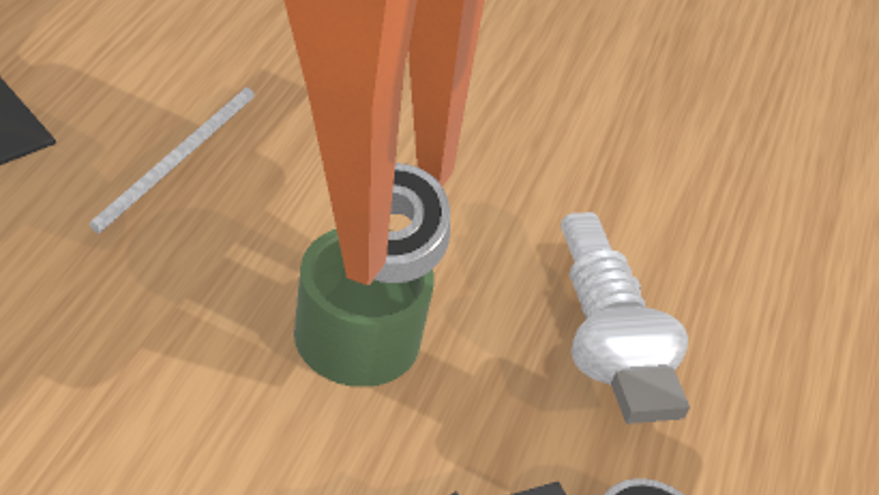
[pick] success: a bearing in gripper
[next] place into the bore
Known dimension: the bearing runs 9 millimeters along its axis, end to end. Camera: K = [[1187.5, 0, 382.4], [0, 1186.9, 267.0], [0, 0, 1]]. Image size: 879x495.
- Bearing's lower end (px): (395, 232)
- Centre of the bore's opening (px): (367, 273)
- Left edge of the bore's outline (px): (314, 263)
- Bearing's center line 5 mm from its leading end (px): (394, 221)
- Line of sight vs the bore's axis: 43 deg
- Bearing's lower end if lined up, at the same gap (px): (376, 221)
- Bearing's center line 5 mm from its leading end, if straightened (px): (398, 214)
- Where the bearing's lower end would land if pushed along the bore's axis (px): (385, 283)
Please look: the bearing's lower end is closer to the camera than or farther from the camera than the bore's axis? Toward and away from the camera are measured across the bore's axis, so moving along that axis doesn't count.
Closer
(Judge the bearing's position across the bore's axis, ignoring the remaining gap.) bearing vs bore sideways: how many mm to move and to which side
4.0 mm, left
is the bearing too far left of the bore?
no
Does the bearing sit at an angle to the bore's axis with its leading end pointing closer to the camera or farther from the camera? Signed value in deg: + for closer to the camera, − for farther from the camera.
-20
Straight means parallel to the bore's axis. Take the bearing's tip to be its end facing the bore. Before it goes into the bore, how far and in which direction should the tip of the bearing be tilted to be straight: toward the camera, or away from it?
20° toward the camera
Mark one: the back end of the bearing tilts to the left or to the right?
left
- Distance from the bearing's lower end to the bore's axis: 4.5 mm
